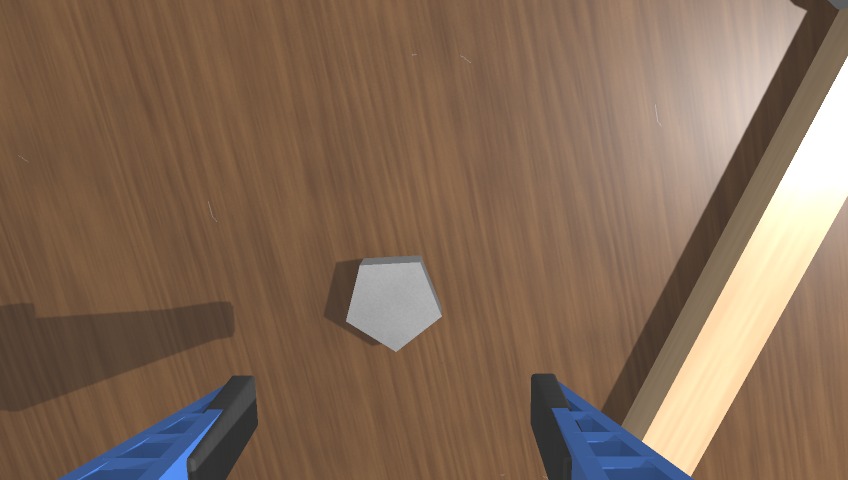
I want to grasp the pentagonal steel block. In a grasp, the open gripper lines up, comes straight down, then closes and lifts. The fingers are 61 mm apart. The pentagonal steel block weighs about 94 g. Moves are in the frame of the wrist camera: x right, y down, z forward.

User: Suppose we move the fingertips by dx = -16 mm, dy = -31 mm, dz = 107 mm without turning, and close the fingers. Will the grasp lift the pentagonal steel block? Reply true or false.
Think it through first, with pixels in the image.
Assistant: Open fingertips: (290, 251) and (443, 250)
Their height above the table: 6 mm
Way in: clear.
The fingers overlap it by 7 mm from their tips.
They meet a corner or a slope.
That's too steep for friction to hold.
Answer: false

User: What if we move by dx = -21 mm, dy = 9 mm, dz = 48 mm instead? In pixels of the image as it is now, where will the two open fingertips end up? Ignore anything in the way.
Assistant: (230, 387) and (431, 386)

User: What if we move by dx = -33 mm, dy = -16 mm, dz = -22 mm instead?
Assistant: (51, 344) and (375, 342)

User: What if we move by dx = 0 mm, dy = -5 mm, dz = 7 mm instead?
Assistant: (265, 373) and (525, 371)
